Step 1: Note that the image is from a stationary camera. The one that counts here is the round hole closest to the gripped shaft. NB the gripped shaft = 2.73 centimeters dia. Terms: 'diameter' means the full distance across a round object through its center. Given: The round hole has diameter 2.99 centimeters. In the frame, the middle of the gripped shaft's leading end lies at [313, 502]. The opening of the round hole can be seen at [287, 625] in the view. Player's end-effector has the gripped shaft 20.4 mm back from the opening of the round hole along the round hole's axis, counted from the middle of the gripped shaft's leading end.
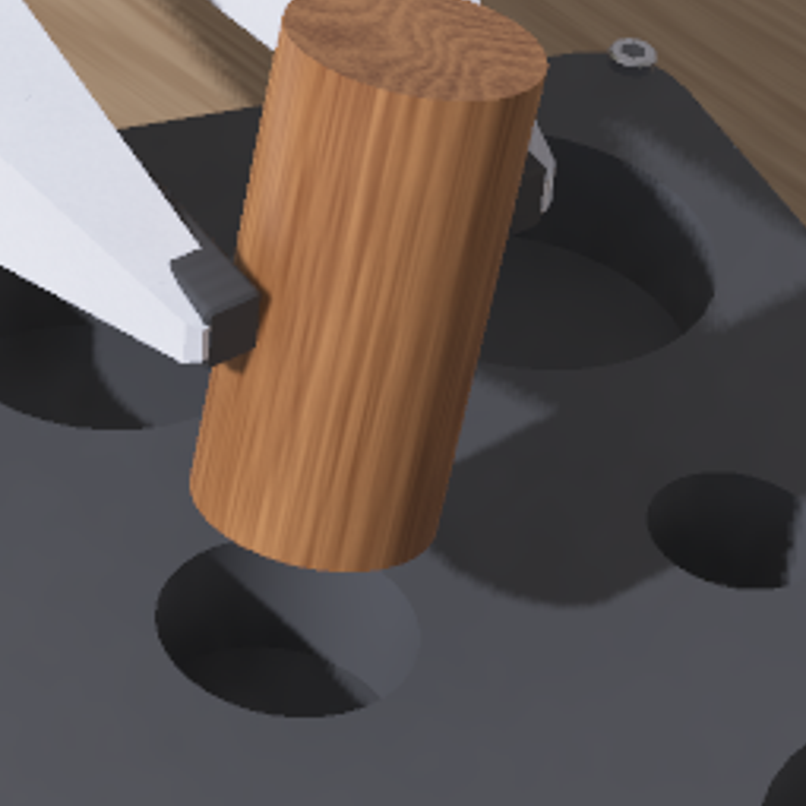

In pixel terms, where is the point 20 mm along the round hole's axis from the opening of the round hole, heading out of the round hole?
[307, 490]
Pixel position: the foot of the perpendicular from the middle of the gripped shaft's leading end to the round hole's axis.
[307, 487]
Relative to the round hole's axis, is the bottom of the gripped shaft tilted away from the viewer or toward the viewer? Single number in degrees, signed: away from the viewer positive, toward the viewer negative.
-9
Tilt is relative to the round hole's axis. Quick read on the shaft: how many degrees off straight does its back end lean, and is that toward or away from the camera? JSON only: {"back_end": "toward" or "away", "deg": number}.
{"back_end": "away", "deg": 9}
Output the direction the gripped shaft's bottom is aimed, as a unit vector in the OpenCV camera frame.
[-0.14, 0.85, 0.50]
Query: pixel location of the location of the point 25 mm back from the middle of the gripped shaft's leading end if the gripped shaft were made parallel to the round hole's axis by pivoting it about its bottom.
[340, 321]
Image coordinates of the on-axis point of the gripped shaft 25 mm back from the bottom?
[357, 303]
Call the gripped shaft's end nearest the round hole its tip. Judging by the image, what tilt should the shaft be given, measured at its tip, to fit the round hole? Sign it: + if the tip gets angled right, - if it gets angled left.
3°
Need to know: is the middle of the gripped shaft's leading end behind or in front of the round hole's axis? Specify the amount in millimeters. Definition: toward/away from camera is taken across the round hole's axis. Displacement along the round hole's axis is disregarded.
2 mm in front
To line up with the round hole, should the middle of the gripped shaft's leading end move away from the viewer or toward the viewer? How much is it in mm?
2 mm away
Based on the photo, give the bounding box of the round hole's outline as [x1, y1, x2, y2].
[155, 537, 419, 717]
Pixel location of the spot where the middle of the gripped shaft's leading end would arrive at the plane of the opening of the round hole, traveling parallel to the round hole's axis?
[293, 640]
